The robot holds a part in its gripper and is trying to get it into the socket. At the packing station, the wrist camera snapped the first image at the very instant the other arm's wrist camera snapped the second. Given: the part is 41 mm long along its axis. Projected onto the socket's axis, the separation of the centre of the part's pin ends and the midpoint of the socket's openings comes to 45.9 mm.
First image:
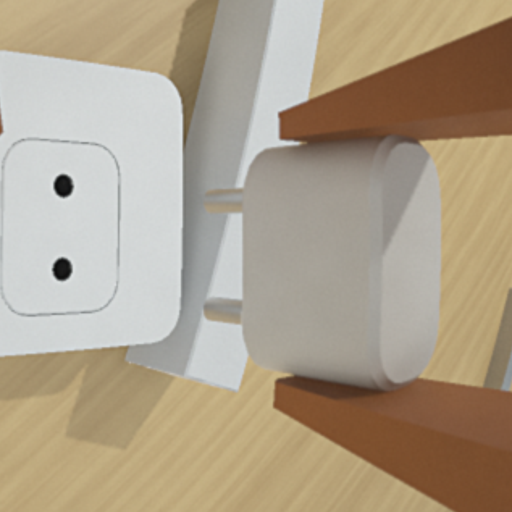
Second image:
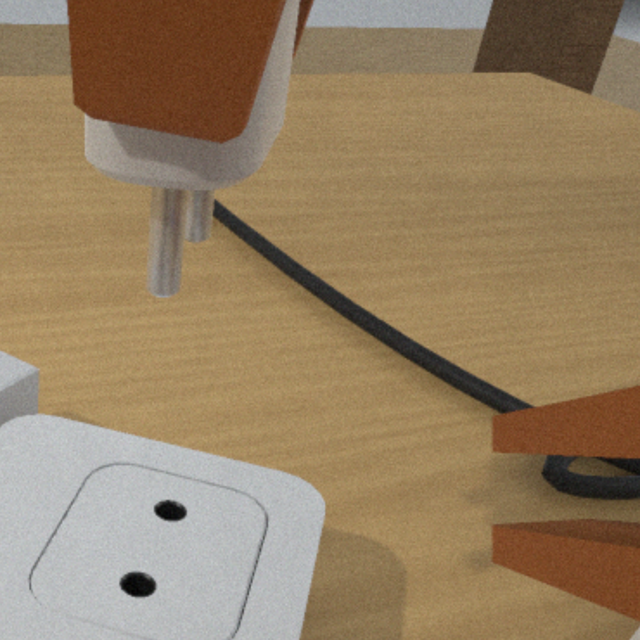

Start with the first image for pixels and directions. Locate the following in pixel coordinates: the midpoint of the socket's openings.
[63, 227]
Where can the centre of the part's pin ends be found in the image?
[210, 255]
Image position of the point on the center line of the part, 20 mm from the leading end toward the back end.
[298, 258]
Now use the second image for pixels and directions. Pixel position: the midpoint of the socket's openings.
[155, 545]
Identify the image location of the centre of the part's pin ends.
[180, 263]
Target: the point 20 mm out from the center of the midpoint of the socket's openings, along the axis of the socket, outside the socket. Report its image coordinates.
[169, 442]
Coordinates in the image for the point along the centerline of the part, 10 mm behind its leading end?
[185, 191]
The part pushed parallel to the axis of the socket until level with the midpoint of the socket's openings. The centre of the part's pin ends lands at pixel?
[146, 524]
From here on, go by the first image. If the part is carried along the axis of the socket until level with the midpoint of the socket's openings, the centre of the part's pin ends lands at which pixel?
[72, 246]
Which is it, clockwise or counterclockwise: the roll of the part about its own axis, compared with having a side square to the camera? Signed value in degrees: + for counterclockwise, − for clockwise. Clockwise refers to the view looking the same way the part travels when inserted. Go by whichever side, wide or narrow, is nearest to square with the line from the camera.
3.7
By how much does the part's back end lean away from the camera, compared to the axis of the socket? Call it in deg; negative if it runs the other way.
2.6
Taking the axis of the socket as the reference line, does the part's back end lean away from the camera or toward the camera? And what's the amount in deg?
2.6° away
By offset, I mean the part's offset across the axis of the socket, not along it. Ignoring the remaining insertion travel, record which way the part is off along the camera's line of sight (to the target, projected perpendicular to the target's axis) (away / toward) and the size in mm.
Away, 2.8 mm
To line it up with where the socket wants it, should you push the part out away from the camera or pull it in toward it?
Pull in
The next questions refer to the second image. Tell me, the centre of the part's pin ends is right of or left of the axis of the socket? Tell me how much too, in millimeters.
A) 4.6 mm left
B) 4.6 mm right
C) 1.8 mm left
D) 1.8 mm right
C
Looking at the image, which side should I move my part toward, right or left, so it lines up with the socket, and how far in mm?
Right, 1.8 mm
